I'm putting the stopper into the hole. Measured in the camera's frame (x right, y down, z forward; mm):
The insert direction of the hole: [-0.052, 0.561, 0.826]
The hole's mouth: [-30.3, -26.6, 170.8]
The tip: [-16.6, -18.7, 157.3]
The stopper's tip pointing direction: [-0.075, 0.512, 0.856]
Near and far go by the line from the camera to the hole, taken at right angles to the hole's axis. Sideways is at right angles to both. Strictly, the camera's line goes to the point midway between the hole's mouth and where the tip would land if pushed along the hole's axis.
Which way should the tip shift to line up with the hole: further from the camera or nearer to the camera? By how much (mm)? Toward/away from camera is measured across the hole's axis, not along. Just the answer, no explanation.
further, 16.0 mm

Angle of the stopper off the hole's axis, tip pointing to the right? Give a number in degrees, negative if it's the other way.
-0.8

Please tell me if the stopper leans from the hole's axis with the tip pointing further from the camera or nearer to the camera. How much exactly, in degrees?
further, 3.5°

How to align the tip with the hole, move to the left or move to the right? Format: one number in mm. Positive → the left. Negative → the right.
11.0
